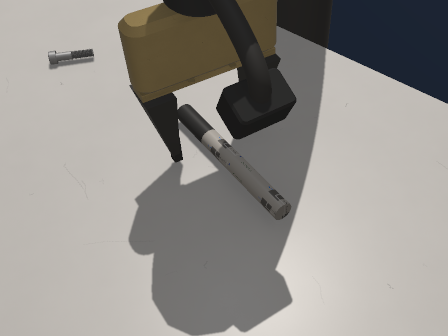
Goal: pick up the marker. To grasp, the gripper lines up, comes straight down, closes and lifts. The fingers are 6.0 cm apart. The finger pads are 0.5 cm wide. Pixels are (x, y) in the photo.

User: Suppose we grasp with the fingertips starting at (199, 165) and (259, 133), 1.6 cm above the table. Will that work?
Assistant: No.
